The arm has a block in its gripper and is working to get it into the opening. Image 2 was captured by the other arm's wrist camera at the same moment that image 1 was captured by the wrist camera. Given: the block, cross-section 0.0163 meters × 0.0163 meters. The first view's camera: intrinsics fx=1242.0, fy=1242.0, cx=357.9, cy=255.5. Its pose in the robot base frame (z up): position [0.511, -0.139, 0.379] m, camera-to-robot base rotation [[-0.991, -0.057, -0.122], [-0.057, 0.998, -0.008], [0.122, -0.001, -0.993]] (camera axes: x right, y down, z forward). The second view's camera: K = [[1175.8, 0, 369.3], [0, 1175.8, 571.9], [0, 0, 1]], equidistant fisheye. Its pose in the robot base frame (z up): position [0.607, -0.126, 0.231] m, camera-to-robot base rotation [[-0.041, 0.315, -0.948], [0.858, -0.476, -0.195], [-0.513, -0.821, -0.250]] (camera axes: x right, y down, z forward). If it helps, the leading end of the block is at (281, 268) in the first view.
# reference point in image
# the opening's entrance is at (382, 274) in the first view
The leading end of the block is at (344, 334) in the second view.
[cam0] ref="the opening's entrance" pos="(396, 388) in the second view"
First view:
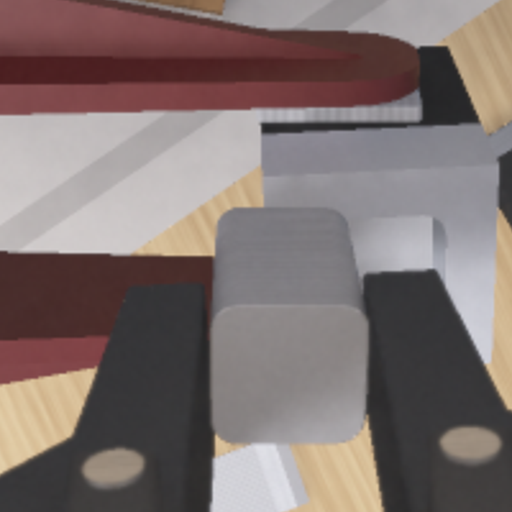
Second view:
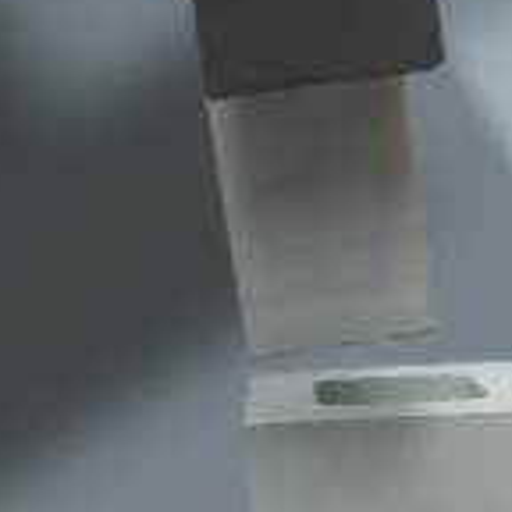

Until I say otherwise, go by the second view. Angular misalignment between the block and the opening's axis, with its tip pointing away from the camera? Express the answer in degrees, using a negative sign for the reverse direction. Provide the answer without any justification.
0

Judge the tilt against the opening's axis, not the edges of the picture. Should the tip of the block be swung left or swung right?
It should be swung left.

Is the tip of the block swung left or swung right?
It's swung right.

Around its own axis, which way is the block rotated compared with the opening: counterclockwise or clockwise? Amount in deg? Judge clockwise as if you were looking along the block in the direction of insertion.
4° clockwise

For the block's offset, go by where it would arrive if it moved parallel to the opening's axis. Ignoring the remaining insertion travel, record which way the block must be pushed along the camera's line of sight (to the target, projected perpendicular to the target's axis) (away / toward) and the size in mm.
Away, 13.7 mm

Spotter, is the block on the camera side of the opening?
Yes

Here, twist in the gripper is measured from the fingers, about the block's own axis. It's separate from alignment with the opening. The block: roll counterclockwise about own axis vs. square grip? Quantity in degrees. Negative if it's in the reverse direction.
-4
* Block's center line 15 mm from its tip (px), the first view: (285, 319)
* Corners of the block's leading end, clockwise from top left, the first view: (216, 206), (349, 207), (344, 326), (216, 326)
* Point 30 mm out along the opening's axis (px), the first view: (408, 406)
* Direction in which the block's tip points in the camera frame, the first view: [-0.08, -0.38, 0.92]
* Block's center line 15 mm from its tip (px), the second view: (318, 168)
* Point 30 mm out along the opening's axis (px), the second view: (386, 93)
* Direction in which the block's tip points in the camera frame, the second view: [0.14, 0.94, 0.31]
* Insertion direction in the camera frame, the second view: [0.04, 0.95, 0.31]
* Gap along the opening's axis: 7.4 mm
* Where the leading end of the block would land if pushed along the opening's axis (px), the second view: (347, 415)
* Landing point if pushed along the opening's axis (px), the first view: (280, 240)
